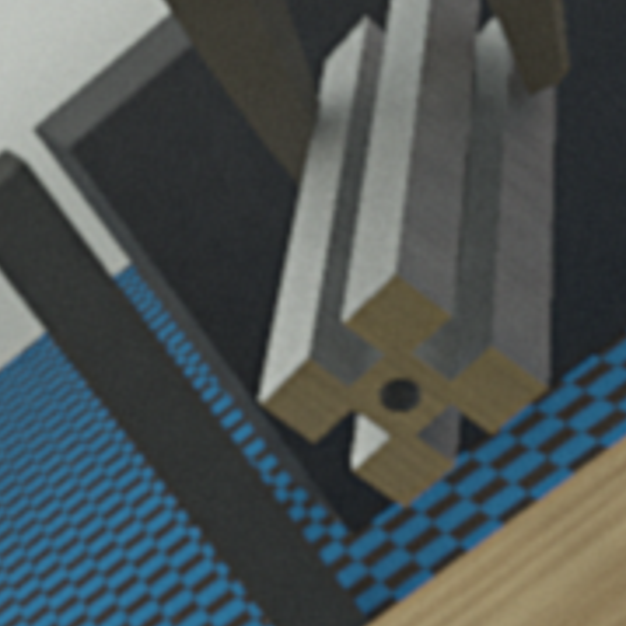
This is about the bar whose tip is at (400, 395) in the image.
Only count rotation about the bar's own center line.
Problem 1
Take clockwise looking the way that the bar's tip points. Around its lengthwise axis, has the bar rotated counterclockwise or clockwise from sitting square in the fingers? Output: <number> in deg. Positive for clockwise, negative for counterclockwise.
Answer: 22.2

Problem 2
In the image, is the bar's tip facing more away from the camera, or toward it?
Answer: toward

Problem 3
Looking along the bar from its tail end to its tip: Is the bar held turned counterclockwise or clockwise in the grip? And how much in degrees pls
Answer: clockwise, 22.2°

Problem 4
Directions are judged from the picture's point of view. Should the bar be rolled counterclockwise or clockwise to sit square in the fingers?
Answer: clockwise

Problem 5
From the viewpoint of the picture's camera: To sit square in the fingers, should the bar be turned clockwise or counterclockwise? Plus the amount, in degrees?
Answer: clockwise, 22.2°
